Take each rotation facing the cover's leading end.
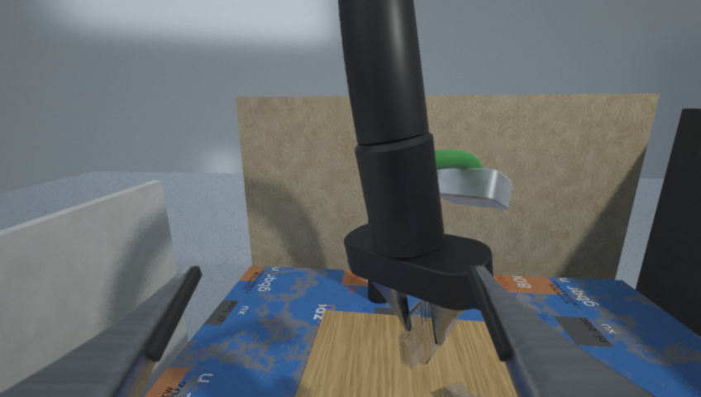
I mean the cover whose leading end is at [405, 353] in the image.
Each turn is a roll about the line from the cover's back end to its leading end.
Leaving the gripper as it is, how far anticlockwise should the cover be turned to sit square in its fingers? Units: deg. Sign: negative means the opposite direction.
5
